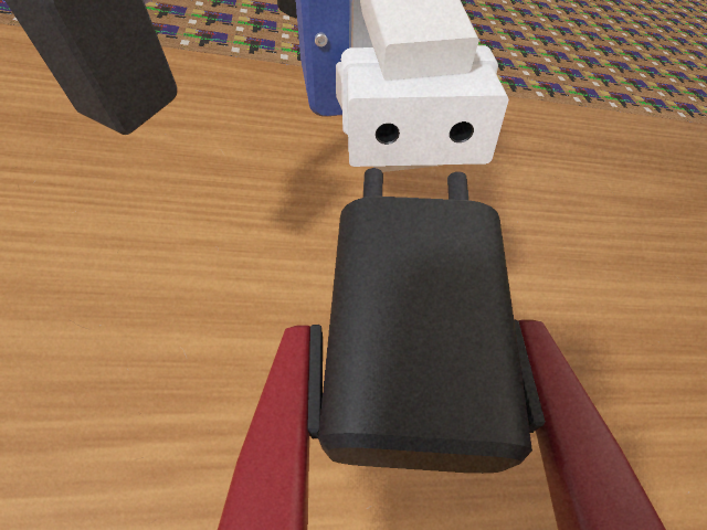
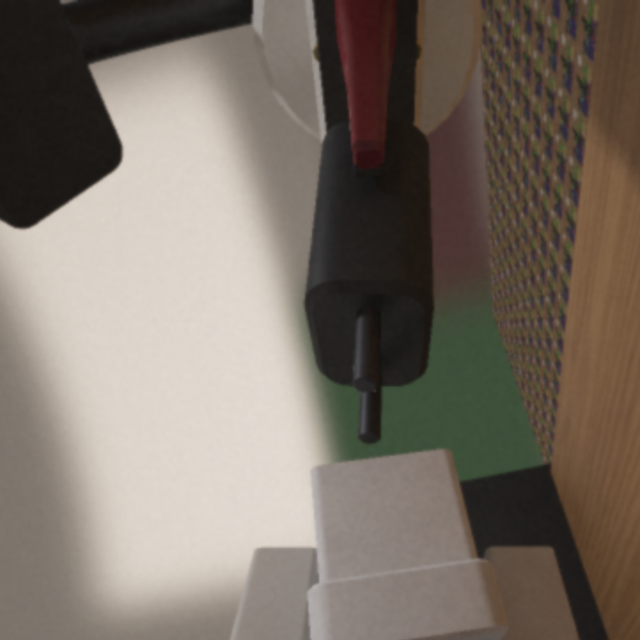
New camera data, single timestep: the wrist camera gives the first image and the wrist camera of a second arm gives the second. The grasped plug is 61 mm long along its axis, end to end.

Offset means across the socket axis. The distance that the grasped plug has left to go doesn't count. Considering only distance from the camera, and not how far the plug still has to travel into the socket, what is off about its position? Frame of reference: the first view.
It is too close to the camera
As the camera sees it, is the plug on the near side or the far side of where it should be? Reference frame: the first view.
the near side
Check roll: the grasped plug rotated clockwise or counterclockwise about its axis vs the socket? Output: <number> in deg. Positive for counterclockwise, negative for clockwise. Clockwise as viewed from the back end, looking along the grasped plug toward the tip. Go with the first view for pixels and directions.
0
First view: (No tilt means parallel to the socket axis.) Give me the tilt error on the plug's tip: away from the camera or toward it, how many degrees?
Toward the camera, 8°
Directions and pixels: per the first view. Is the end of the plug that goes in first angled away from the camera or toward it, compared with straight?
toward
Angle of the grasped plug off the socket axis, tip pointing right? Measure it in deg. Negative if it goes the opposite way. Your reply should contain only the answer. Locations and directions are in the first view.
8
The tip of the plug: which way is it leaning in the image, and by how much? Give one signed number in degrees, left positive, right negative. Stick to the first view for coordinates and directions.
-8°
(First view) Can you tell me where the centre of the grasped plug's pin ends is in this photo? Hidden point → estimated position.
[415, 174]
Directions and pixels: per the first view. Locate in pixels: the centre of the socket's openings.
[424, 133]
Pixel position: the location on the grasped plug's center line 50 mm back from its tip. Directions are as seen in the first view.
[418, 393]
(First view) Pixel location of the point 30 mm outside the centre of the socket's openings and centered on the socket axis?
[443, 212]
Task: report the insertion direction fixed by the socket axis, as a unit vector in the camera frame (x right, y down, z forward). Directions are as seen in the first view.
[-0.03, -0.76, 0.65]
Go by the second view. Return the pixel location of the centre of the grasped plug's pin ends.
[367, 416]
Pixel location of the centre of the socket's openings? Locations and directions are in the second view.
[383, 515]
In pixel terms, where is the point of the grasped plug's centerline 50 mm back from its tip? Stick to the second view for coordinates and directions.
[375, 216]
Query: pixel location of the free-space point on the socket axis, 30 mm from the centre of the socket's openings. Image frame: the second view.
[360, 375]
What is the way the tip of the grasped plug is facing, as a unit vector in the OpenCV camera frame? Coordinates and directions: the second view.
[-0.02, 0.89, -0.46]
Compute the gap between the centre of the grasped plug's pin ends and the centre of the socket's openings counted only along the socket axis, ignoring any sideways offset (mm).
17.2 mm
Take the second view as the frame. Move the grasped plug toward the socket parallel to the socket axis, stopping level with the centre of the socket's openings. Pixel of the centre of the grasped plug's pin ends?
[381, 504]
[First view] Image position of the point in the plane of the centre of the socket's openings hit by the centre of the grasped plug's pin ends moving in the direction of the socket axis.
[407, 133]
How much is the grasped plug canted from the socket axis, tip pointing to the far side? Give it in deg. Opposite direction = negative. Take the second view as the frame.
5
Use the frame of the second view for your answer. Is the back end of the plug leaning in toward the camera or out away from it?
toward
